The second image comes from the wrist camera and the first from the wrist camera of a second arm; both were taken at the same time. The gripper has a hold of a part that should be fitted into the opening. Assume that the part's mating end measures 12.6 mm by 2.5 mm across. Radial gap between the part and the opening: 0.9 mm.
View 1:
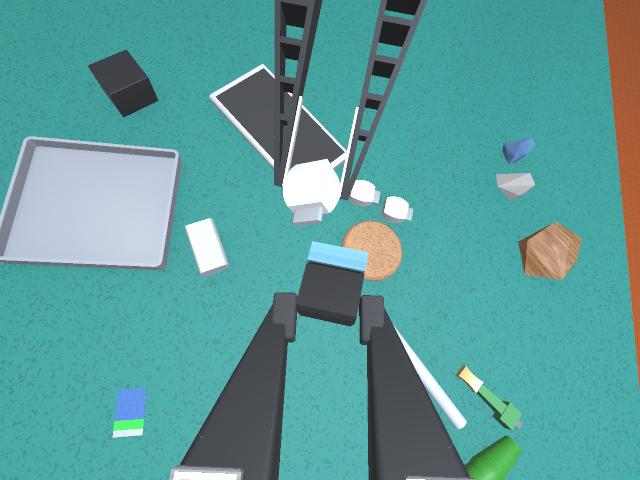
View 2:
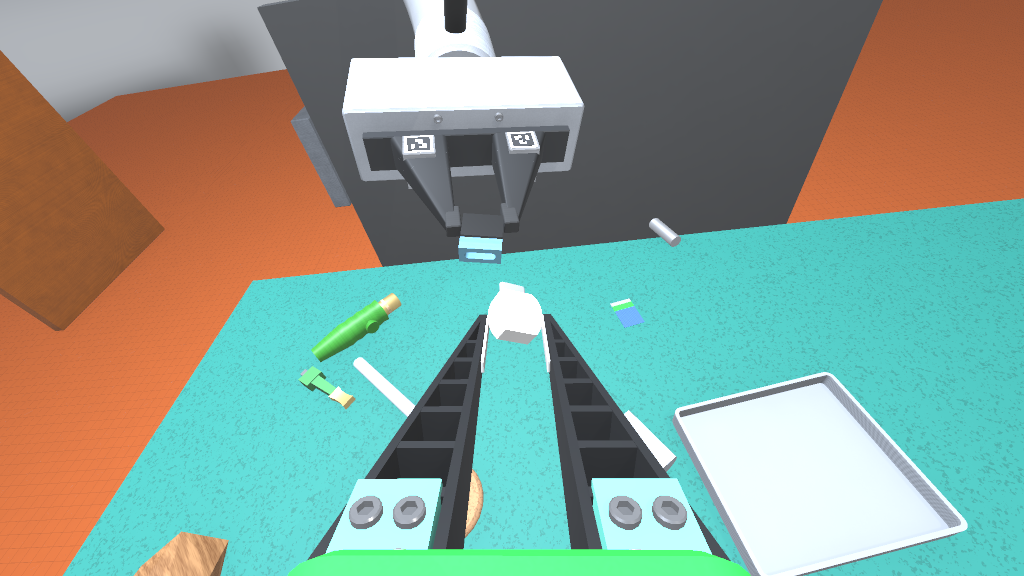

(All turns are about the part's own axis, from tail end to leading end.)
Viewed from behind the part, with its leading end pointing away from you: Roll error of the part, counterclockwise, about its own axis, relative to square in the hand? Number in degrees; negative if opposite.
-27
